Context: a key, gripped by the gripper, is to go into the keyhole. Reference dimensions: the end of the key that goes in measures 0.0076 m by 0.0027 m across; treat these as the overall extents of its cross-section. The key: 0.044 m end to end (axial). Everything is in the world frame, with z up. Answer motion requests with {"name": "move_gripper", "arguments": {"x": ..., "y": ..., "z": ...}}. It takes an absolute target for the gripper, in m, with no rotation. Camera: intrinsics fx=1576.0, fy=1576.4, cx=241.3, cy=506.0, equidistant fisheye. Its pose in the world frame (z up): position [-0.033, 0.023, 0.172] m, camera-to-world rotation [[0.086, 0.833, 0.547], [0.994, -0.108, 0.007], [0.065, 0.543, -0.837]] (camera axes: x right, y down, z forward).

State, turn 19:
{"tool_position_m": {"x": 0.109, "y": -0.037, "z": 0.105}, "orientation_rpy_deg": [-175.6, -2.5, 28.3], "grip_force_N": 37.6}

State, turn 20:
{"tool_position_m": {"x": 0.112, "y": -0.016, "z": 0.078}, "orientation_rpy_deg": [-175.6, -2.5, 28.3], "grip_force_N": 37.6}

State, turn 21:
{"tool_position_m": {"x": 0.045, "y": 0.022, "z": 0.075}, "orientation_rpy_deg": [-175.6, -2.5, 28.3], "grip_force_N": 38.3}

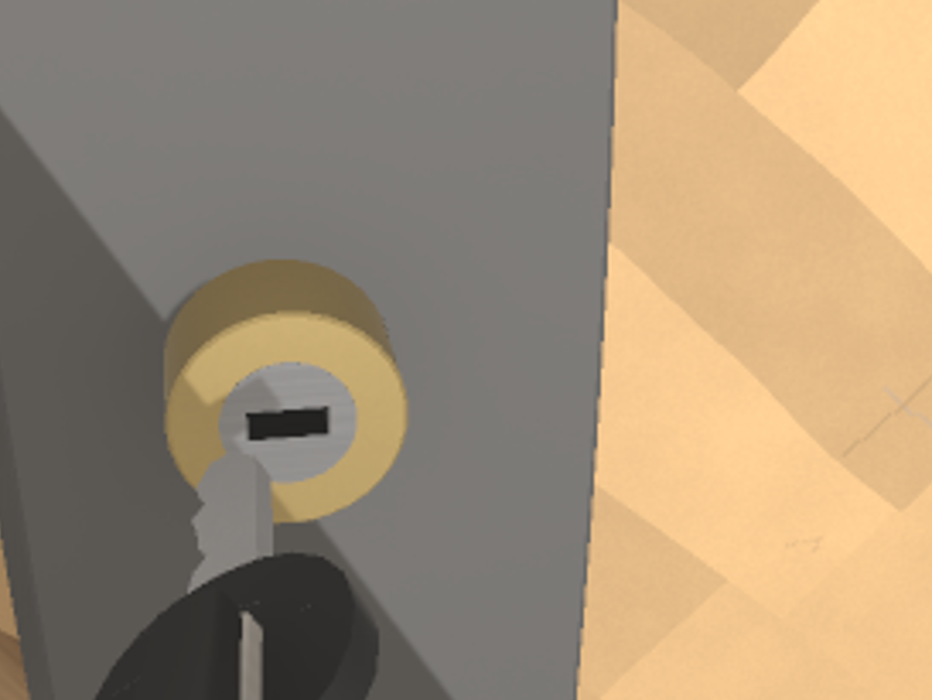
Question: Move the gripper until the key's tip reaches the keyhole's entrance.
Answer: {"name": "move_gripper", "arguments": {"x": 0.045, "y": 0.028, "z": 0.068}}
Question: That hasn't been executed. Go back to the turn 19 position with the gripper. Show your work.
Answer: Now at {"x": 0.045, "y": 0.022, "z": 0.075}
Move by {"x": 0.064, "y": -0.059, "z": 0.030}
x: 0.045 + 0.064 = 0.109
y: 0.022 - 0.059 = -0.037
z: 0.075 + 0.030 = 0.105
Answer: {"name": "move_gripper", "arguments": {"x": 0.109, "y": -0.037, "z": 0.105}}
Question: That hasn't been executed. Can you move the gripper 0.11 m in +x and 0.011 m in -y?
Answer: {"name": "move_gripper", "arguments": {"x": 0.155, "y": 0.011, "z": 0.075}}
